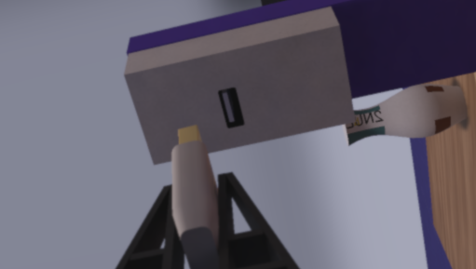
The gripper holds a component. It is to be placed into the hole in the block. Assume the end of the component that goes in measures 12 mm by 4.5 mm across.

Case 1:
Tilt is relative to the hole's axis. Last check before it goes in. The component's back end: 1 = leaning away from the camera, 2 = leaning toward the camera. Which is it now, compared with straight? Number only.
2
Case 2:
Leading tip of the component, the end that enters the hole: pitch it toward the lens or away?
Toward the lens
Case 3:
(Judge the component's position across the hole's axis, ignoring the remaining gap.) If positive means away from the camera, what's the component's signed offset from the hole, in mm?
-11 mm
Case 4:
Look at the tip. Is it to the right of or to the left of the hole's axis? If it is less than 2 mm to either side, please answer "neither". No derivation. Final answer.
left
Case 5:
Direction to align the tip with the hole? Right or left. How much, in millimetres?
right, 10 mm
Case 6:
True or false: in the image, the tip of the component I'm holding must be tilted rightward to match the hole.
True
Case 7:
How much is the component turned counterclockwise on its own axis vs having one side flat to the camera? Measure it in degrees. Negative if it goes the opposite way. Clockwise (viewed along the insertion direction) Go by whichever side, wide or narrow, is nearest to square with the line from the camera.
10
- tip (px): (194, 149)
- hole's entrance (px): (231, 108)
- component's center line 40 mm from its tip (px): (201, 248)
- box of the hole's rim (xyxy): [217, 86, 245, 128]
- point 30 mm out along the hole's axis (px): (235, 163)
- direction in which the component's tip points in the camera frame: [-0.04, -0.41, 0.91]
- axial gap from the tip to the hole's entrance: 41 mm
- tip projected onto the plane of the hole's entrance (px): (195, 74)
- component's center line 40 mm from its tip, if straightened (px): (192, 261)
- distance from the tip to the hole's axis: 15 mm
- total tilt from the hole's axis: 5 degrees
